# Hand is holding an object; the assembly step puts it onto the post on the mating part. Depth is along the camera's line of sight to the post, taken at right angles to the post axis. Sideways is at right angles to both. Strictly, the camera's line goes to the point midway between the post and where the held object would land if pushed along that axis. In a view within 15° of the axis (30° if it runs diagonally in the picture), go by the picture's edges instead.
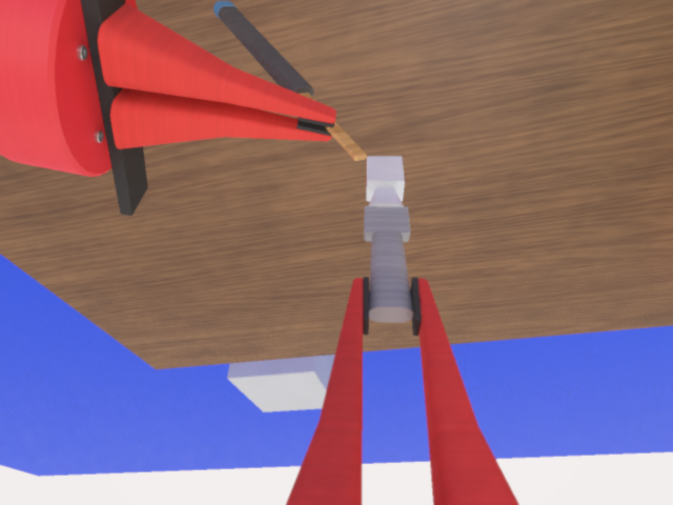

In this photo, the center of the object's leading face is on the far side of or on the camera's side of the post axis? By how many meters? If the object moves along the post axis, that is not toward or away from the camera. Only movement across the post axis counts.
0.0040 m to the far side

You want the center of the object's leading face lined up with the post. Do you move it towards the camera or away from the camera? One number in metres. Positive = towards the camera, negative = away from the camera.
0.0040
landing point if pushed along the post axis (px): (373, 155)
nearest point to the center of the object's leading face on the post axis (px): (371, 169)
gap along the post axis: 0.0073 m
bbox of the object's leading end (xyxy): [366, 155, 402, 176]

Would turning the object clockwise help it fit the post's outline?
Yes.

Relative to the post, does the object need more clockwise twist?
Yes.

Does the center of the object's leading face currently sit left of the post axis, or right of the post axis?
right
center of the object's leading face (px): (383, 166)

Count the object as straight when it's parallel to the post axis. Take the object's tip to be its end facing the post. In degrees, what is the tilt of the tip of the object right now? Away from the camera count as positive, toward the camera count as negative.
+24.9°

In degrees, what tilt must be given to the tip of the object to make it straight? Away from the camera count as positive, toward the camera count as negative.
-24.9°
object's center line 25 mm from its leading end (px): (385, 208)
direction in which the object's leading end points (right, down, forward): [0.04, -0.74, 0.67]
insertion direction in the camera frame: [-0.51, -0.69, 0.51]

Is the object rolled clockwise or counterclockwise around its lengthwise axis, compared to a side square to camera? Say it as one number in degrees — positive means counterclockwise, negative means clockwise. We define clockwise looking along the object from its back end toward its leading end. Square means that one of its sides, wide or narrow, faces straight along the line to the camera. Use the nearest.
-5.1
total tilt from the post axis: 33.6 degrees
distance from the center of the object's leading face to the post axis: 0.0059 m
